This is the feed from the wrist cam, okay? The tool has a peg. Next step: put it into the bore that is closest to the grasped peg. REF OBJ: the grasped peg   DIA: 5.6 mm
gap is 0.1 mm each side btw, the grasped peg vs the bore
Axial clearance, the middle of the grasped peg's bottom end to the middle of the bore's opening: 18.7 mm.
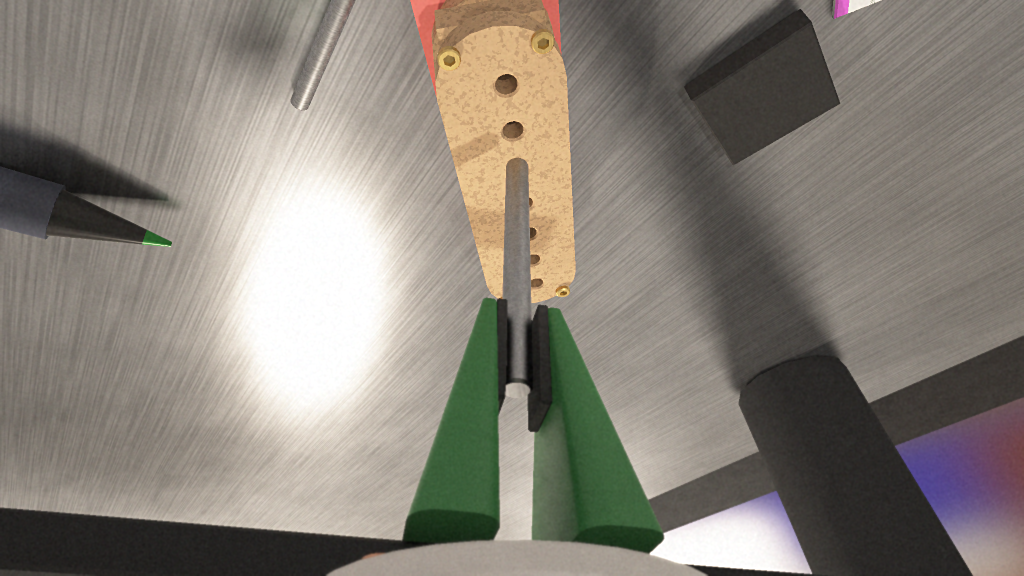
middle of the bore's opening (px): (513, 131)
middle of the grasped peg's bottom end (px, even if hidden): (517, 166)
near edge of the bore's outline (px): (511, 122)
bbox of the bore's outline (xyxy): [502, 122, 523, 139]
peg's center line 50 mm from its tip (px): (516, 315)
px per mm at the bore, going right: 3.6
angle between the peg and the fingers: 0°
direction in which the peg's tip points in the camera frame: [0.00, -0.71, 0.70]
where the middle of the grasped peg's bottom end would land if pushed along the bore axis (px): (507, 119)
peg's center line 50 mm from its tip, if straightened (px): (551, 335)
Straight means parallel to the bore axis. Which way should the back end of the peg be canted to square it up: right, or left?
It should be canted right.
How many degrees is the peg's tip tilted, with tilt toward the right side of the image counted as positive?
6°
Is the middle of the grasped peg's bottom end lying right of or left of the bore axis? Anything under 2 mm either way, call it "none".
none
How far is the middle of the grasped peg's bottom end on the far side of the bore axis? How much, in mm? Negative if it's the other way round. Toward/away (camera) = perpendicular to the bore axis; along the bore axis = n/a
-4.3
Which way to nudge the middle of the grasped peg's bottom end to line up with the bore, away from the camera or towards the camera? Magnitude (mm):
away, 4.3 mm
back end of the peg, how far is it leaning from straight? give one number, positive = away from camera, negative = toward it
-9°
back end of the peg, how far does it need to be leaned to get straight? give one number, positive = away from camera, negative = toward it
+9°
